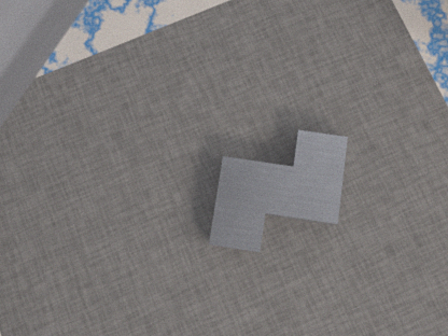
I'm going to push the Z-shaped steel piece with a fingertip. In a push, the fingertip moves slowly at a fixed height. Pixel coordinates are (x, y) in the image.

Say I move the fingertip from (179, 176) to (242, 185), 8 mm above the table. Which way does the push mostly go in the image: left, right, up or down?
right

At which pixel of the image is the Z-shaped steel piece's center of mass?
(278, 191)

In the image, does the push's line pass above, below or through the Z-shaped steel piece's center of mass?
Through it

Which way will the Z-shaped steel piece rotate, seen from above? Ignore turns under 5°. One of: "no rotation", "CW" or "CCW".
no rotation
